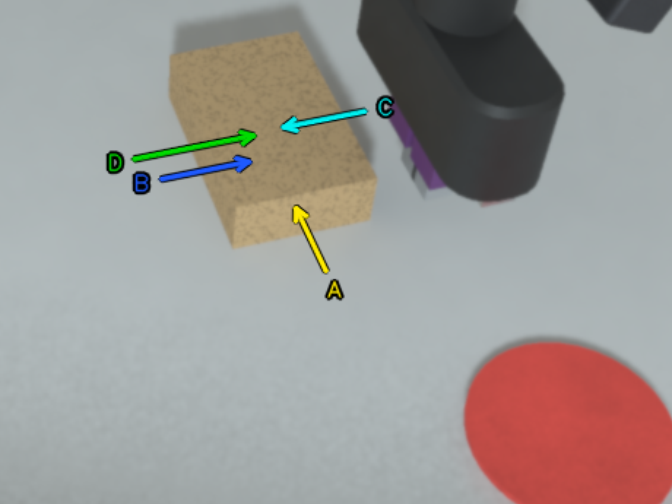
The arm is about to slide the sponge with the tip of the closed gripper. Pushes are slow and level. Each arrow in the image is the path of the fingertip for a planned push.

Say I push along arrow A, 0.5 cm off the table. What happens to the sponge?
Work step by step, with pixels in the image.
The push goes from (325, 270) to (296, 208).
In the image, it goes mostly up.
The center of mass is at (266, 135). Projected to the push's height, it's at (265, 148).
The push's line passes through the center of mass.
Pushing up, through the center of mass, slides it with almost no turn.
Answer: It slides along with almost no turn.
